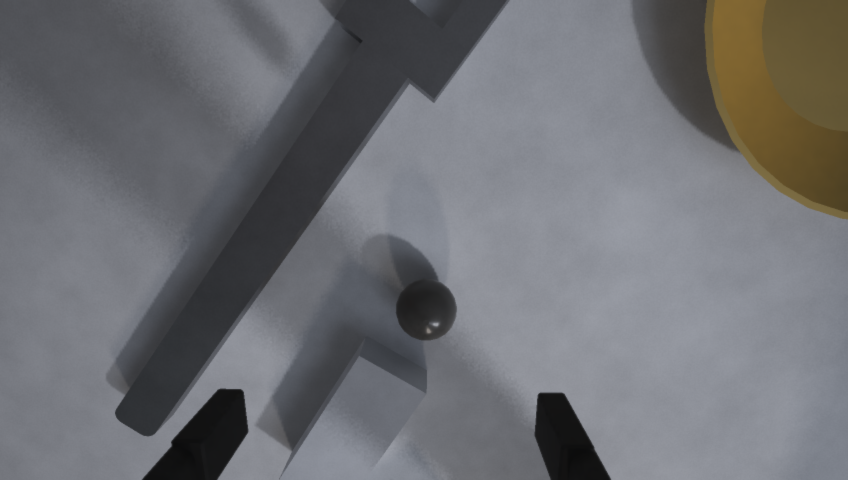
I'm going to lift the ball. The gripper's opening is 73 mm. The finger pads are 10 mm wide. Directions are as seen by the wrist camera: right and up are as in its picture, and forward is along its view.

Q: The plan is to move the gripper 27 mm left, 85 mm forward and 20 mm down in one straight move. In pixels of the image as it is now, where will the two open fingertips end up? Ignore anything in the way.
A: (274, 372) and (427, 374)

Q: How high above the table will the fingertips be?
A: 27 mm

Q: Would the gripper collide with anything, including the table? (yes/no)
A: no

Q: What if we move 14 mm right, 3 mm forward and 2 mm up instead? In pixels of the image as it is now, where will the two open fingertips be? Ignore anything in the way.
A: (304, 398) and (584, 402)

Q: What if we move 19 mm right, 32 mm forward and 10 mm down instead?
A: (347, 396) and (563, 398)
